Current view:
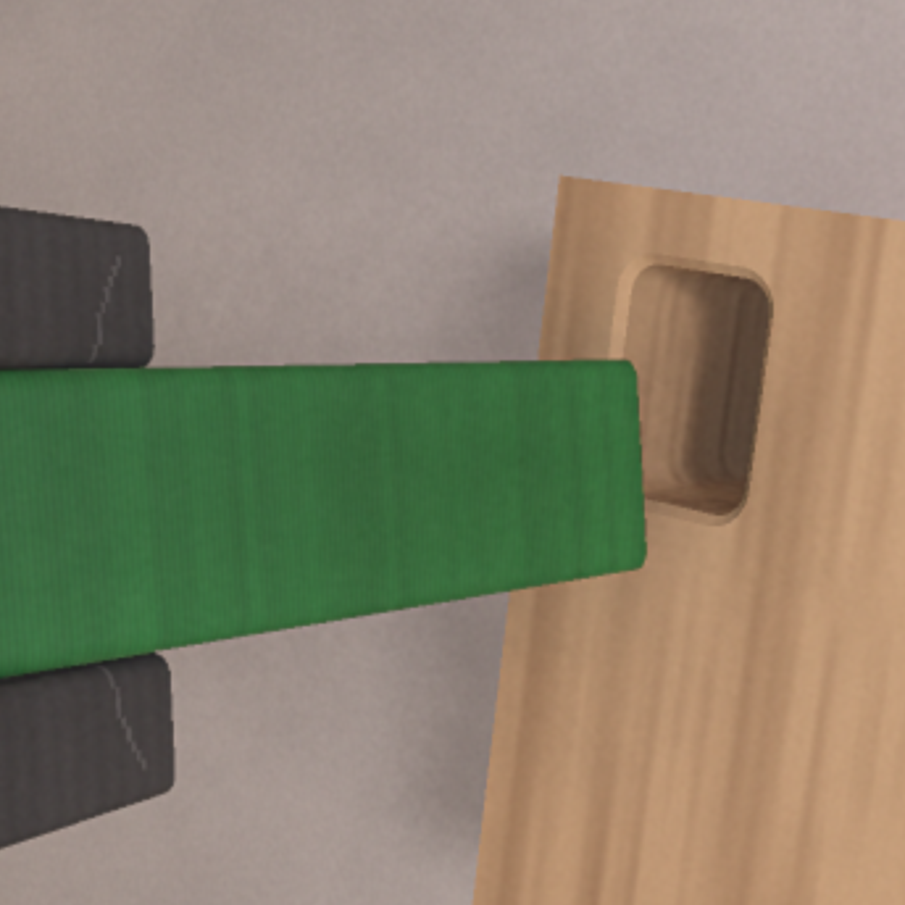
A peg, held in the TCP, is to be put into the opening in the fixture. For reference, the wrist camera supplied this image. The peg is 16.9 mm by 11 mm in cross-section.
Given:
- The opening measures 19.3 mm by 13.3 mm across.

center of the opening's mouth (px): (681, 389)
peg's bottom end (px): (603, 464)
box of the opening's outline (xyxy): [600, 259, 768, 522]
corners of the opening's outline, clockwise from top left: (628, 259), (768, 281), (735, 522), (600, 490)
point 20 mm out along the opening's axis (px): (512, 389)
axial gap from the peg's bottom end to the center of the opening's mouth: 1.5 mm
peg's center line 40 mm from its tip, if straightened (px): (155, 500)
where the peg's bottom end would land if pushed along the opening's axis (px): (614, 463)
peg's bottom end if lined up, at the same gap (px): (670, 389)
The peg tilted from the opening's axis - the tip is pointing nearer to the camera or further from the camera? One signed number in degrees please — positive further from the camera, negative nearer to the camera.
-14
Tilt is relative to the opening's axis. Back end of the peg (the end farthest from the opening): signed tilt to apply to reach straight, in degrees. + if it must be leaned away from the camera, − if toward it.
-14°
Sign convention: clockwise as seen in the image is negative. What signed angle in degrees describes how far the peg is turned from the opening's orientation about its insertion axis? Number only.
11
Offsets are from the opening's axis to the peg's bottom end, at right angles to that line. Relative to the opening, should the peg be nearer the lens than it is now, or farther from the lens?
Nearer
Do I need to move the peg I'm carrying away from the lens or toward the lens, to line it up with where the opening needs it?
I need to move it toward the lens.
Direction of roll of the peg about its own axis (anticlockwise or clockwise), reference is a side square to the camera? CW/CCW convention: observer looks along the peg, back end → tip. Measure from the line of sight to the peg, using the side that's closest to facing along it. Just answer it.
clockwise
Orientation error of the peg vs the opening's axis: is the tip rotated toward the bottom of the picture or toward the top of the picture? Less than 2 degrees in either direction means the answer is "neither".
neither
